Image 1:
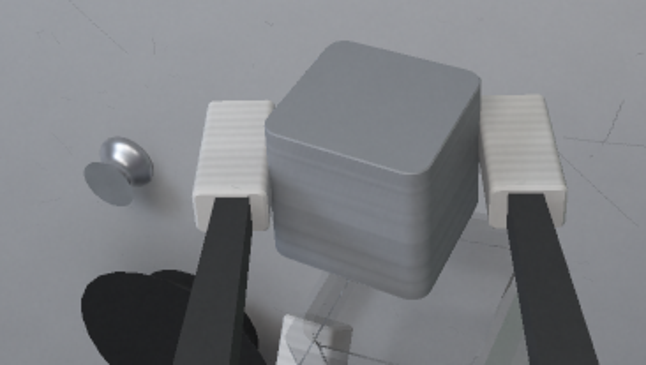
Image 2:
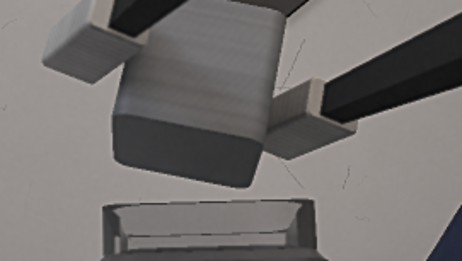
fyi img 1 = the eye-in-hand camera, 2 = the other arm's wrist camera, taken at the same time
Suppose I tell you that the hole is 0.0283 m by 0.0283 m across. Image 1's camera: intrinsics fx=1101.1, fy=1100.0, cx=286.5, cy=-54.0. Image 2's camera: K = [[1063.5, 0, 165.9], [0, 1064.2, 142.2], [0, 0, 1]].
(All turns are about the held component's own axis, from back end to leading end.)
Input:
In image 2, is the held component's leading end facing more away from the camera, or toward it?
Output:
toward
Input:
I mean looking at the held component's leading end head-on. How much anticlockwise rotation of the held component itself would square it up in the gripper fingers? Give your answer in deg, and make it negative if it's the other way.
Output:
-25
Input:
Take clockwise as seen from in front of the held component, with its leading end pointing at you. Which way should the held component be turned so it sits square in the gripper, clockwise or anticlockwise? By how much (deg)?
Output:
clockwise, 25 degrees
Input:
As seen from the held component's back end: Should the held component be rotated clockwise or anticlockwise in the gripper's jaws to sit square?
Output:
anticlockwise
